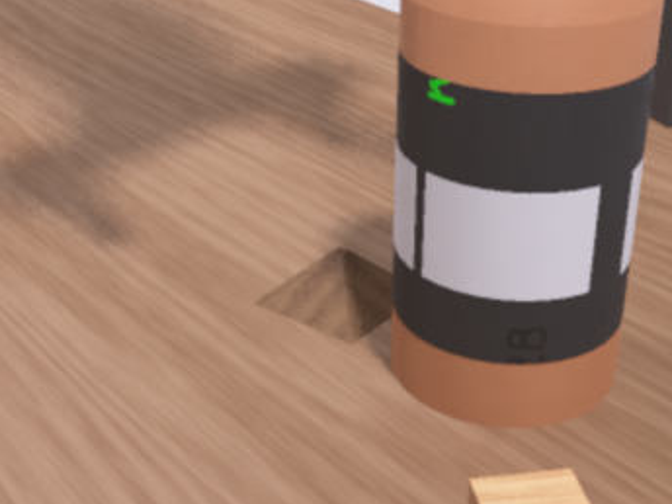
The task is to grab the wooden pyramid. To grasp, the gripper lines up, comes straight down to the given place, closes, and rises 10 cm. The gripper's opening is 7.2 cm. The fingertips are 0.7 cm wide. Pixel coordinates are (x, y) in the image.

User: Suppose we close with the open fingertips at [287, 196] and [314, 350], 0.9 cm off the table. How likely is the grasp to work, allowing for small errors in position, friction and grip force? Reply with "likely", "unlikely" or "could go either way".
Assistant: unlikely
